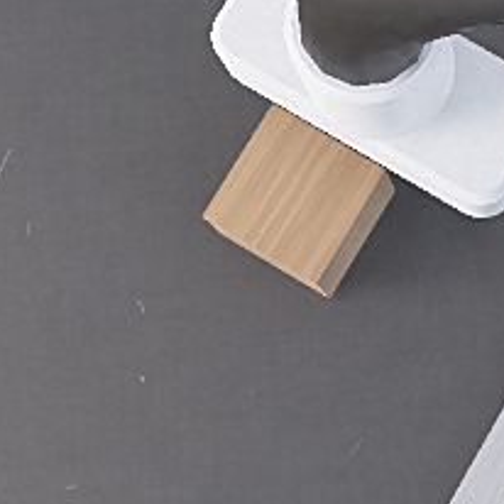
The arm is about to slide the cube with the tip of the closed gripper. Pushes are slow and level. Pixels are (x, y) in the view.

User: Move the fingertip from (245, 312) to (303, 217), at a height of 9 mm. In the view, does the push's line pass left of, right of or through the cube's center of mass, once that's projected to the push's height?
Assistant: Through it

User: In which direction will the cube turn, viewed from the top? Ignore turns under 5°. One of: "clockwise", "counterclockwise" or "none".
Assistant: none
